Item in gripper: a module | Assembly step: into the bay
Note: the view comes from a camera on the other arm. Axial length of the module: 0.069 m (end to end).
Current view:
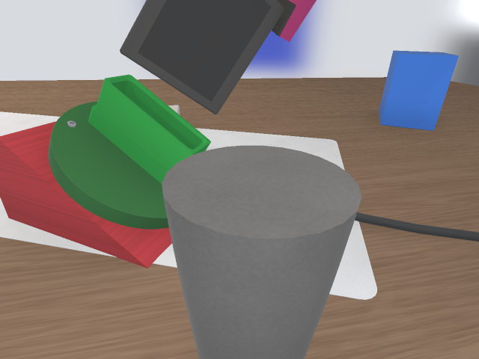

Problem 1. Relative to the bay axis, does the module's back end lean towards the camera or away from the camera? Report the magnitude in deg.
22 degrees away

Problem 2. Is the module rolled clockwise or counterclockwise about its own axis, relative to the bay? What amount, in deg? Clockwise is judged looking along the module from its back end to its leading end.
32 degrees counterclockwise

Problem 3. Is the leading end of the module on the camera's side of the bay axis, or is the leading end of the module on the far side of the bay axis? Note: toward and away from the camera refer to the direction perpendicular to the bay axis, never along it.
Far side

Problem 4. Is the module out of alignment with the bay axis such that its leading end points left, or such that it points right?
Left

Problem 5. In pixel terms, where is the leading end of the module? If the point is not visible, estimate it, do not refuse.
[171, 84]

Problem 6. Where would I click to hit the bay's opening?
[159, 111]

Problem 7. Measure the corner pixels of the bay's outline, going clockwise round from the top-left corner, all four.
[110, 81], [130, 77], [206, 140], [192, 148]

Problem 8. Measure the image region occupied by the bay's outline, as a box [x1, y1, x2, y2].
[110, 77, 206, 148]

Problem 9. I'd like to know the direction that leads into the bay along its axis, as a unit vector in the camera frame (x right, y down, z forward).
[-0.51, 0.65, 0.56]

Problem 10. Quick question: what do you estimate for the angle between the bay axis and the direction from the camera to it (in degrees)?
59

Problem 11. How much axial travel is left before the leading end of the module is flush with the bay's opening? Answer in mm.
17.3 mm

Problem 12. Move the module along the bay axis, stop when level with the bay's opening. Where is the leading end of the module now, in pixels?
[160, 109]

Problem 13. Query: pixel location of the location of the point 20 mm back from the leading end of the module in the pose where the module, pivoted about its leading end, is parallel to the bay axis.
[185, 53]
